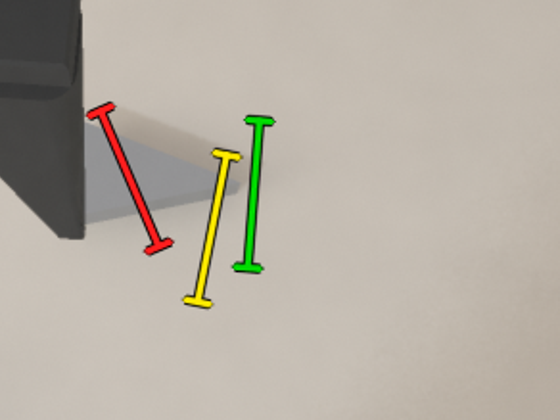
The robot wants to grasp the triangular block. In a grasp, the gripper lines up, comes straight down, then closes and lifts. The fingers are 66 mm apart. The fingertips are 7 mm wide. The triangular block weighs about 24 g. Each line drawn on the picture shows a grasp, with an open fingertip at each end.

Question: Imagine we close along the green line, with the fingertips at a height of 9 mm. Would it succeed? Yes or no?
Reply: No
